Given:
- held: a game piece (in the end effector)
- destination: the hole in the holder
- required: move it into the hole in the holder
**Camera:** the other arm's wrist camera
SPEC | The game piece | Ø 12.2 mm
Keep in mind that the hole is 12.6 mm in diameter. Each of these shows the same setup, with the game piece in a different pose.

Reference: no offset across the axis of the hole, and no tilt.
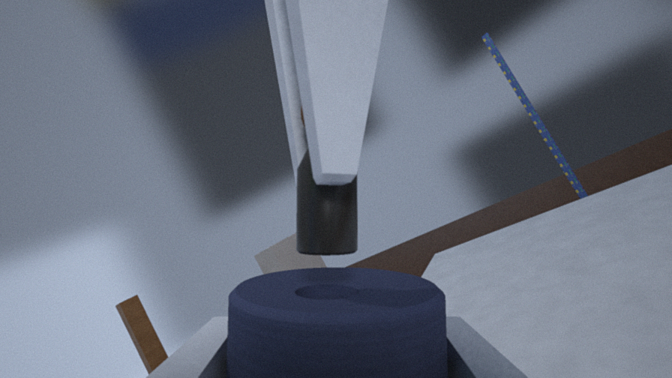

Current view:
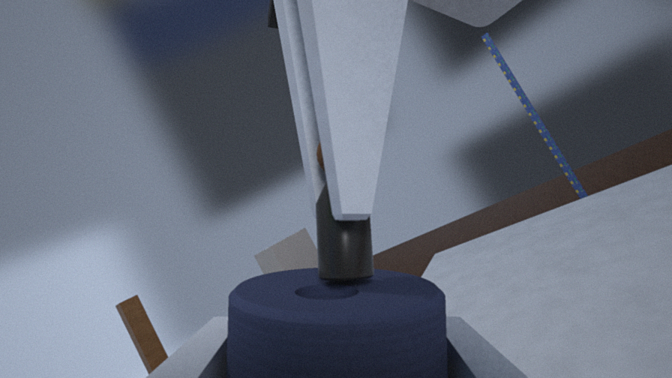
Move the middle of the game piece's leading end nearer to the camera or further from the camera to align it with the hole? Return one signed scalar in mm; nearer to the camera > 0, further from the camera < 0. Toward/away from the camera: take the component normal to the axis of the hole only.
6.8
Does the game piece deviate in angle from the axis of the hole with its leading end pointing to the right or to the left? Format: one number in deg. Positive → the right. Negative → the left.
2.7
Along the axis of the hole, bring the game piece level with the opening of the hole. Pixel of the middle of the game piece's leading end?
(346, 283)

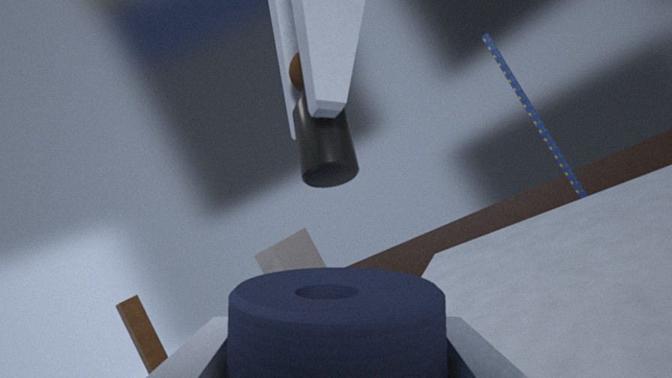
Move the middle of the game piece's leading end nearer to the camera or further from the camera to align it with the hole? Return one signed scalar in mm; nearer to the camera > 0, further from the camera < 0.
2.1
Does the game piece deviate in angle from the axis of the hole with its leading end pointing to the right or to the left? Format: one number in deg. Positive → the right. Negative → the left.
9.6
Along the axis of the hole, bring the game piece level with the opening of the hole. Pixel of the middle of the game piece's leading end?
(331, 288)

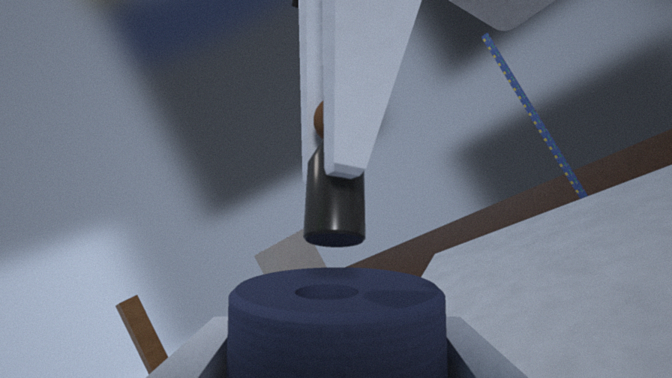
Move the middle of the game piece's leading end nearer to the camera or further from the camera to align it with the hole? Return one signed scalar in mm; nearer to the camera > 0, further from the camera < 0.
-1.5
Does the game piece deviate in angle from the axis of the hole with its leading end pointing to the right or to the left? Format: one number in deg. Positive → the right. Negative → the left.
-1.5
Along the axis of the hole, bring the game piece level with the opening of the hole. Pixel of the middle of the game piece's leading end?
(334, 293)
